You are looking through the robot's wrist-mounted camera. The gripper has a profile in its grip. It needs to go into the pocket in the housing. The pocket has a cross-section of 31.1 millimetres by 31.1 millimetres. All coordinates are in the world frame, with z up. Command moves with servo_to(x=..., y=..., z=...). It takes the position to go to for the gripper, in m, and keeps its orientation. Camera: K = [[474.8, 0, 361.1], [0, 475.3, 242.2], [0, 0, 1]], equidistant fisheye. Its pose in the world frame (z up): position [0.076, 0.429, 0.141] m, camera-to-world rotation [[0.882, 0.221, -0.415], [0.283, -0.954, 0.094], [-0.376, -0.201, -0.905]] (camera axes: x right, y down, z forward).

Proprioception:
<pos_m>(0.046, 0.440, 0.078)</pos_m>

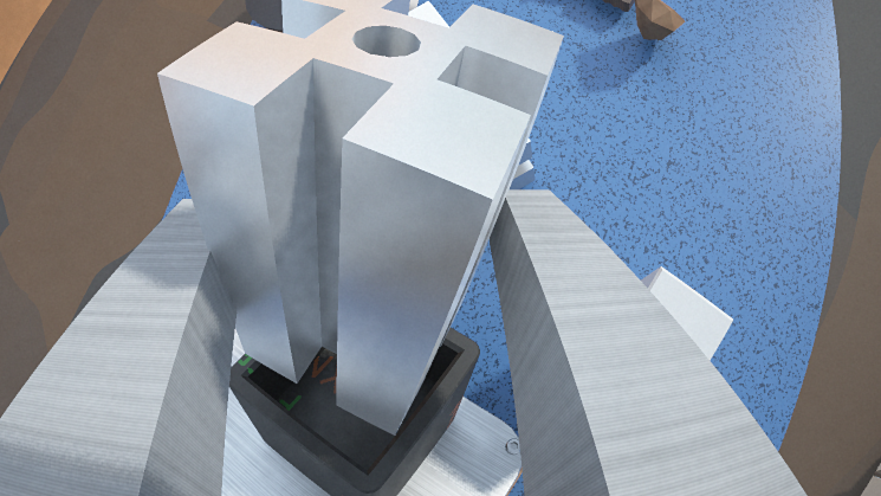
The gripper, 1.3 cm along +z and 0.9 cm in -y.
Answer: servo_to(x=0.046, y=0.431, z=0.091)
